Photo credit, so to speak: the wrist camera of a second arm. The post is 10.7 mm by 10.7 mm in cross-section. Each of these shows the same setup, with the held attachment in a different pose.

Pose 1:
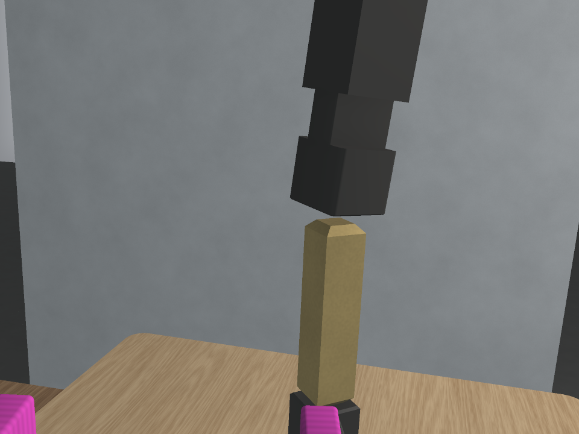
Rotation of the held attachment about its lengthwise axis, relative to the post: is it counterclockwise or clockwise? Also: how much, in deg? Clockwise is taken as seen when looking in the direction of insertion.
counterclockwise, 9 deg
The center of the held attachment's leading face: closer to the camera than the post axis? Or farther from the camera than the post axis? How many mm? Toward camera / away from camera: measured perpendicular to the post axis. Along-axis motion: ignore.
closer, 3.2 mm
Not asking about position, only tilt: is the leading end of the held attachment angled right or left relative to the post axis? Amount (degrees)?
left, 6 deg

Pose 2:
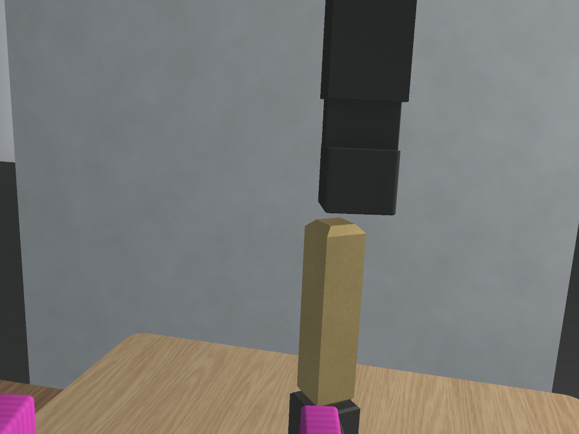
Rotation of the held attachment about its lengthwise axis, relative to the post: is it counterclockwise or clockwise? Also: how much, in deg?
clockwise, 24 deg
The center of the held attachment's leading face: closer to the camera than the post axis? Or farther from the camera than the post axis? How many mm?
farther, 2.9 mm
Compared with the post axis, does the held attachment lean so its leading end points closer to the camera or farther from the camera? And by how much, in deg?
closer, 3 deg

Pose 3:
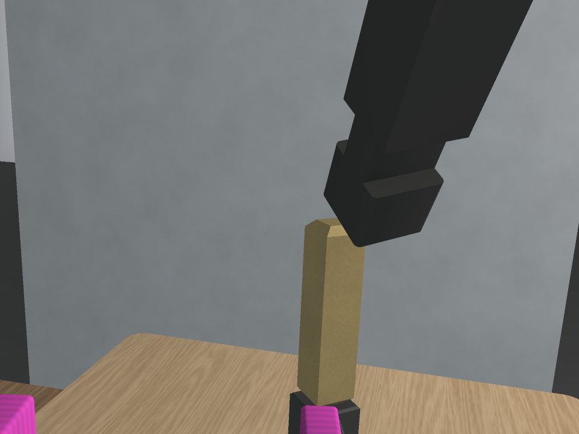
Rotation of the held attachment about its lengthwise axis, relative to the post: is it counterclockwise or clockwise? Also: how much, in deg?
0 deg
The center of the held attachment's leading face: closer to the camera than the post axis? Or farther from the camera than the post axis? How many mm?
closer, 12.1 mm
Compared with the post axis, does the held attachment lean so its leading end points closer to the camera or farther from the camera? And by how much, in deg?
farther, 33 deg
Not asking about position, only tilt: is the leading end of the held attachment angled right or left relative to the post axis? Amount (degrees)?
left, 10 deg

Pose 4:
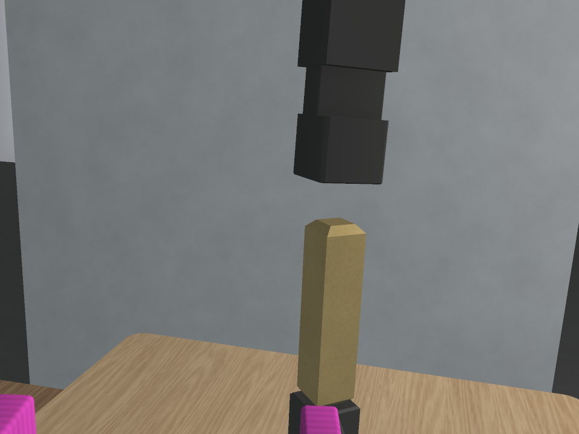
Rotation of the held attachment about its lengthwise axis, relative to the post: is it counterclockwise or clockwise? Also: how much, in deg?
clockwise, 5 deg
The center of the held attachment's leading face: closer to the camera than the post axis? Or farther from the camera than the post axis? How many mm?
farther, 2.7 mm
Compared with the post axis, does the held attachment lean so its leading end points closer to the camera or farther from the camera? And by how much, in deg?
closer, 3 deg
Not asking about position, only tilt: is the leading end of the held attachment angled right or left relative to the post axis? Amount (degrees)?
left, 2 deg

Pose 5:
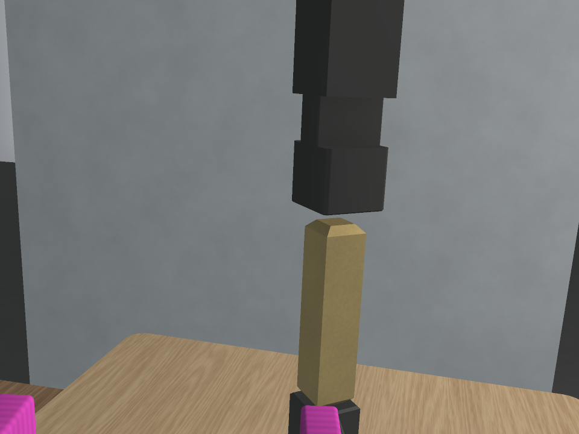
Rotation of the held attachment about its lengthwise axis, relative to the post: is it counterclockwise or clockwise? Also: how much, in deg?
0 deg
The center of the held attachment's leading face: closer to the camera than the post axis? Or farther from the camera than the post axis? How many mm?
0.0 mm
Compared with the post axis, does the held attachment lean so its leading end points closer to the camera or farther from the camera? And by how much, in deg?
0 deg
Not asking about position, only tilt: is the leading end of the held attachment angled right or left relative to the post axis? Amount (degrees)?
0 deg

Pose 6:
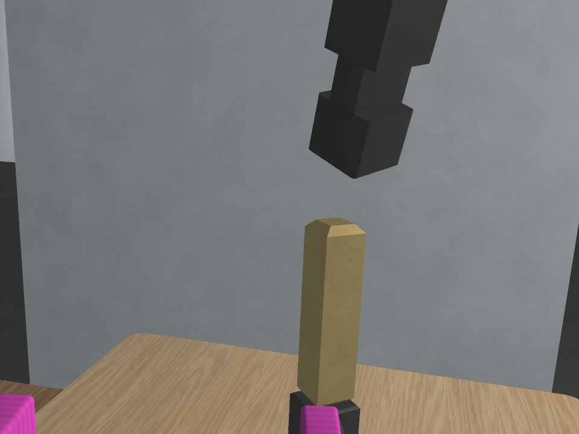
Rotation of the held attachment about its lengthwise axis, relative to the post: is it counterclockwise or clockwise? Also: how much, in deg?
counterclockwise, 15 deg
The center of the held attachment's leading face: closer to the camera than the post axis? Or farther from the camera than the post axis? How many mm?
farther, 8.0 mm
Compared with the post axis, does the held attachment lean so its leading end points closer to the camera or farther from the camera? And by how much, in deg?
farther, 20 deg
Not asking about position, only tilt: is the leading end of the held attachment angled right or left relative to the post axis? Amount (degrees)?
left, 8 deg
